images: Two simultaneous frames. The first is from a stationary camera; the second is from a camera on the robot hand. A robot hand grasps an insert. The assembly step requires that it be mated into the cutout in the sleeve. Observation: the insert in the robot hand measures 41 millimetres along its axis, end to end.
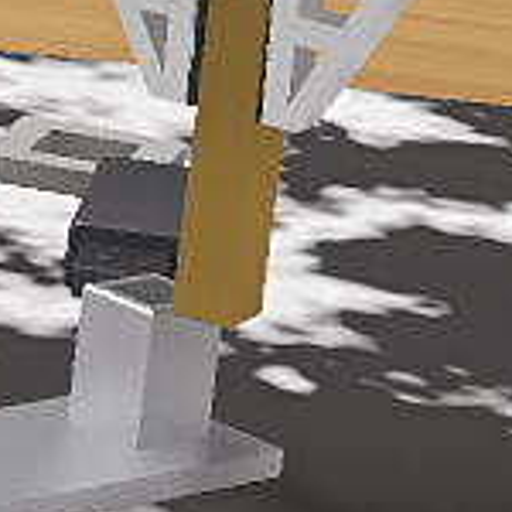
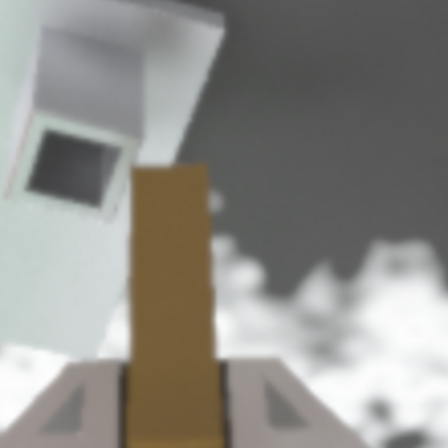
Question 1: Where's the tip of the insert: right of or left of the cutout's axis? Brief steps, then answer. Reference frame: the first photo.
Tip at (216, 315), cutout at (153, 291)
Gap along the axis ≈ 0.2 mm
Pushed straight in, it lands at (216, 317)
Its miss has a component of 64.7 px right
Scale that way ≈ 8.36 px/mm
Offset = 64.7 / 8.36 = 7.7 mm
Final answer: Right
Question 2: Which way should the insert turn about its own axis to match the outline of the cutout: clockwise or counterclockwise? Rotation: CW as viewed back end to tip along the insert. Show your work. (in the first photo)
Across its tip, its midline runs from (189, 308) to (243, 322)
Matched to the cutout, that would run from (195, 307) to (237, 324)
So it's rolled about 19° counterclockwise
Final answer: Clockwise
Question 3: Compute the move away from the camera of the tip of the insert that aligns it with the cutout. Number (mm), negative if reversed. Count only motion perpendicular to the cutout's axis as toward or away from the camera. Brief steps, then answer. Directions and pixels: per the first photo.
The first photo: tip at (216, 315), cutout at (153, 291)
The second photo: tip at (169, 193), cutout at (73, 169)
Let g be the gap along the axis, d the offset away from the first photo's camera, and s the offset to the right in the first photo
s ≈ 7.7 mm
In the first photo it looks -1.9 mm out along the axis: 0.96 g + 0.29 d = -1.9
In the second photo it looks 1.8 mm out along the axis: 0.58 g - 0.7 d - 0.42 s = 1.8
Solving: g = 0.2 mm, d = -7.1 mm
Final answer: 7.1
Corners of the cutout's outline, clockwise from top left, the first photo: (104, 286), (154, 278), (203, 297), (153, 306)
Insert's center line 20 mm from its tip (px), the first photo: (236, 154)
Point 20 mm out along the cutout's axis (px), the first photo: (173, 132)
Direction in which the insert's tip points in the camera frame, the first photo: [-0.10, 0.96, 0.24]
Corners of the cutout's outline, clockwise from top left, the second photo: (44, 127), (123, 147), (100, 209), (24, 191)
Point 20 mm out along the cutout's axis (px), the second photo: (65, 291)
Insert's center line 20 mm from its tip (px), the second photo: (172, 316)
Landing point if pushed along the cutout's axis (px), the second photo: (169, 192)
